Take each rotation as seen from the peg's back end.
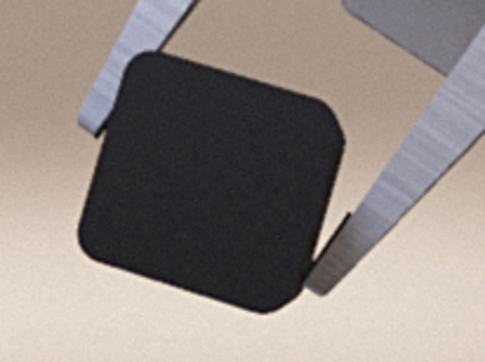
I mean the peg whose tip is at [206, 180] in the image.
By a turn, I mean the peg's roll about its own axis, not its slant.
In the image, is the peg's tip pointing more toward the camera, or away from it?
toward
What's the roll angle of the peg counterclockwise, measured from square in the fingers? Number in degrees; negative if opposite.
-18.3
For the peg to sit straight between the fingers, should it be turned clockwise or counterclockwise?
counterclockwise
